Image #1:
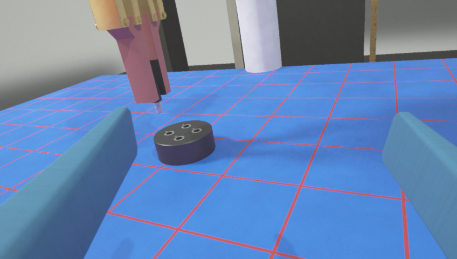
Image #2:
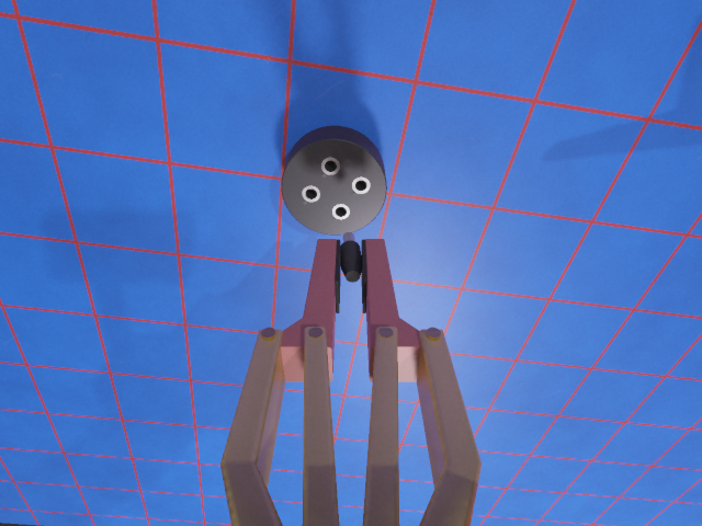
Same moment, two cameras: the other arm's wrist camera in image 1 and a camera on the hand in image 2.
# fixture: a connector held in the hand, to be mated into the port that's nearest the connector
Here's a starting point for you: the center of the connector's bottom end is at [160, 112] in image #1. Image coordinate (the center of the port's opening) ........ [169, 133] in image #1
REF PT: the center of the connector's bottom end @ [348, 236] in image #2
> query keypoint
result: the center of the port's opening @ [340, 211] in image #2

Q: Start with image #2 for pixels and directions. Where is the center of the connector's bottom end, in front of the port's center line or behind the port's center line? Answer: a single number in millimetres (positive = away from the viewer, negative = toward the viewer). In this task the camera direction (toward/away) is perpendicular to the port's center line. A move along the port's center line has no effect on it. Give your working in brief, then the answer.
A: Image #2: tip at [348, 236], port at [340, 211]
Image #1: tip at [160, 112], port at [169, 133]
Let g be the gap along the axis, d the offset away from image #2's camera, and s the offset to the right in image #2
s ≈ 4.0 mm
In image #2 it looks 11.2 mm out along the axis: 0.49 g + 0.87 d - 0.02 s = 11.2
In image #1 it looks 18.6 mm out along the axis: 0.93 g + 0.21 d - 0.3 s = 18.6
Solving: g = 21.0 mm, d = 1.1 mm
Final answer: 1.1
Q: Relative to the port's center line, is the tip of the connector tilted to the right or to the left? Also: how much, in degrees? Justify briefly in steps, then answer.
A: Tip at [348, 236]
30 mm back along its center line: [352, 274]
If it were straight, that would be at [348, 274]
The difference has a component of 4.3 px to the right
At about 2.41 px/mm, that's 4.3 / 2.41 = 1.8 mm
Its tail end leans asin(1.8 / 30) = 3° that way, so its tip points to the left
Final answer: left, 3 degrees
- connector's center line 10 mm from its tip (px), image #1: [156, 101]
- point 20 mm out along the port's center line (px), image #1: [163, 112]
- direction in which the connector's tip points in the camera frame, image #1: [0.17, 0.88, 0.44]
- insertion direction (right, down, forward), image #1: [0.15, 0.91, 0.39]
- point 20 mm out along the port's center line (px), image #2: [340, 232]
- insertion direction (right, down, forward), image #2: [0.00, -0.58, 0.81]
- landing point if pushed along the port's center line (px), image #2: [348, 214]
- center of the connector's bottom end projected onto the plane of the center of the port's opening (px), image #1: [165, 135]
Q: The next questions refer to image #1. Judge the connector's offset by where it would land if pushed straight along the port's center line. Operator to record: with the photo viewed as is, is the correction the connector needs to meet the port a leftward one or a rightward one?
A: Rightward
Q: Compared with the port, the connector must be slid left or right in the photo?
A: Right
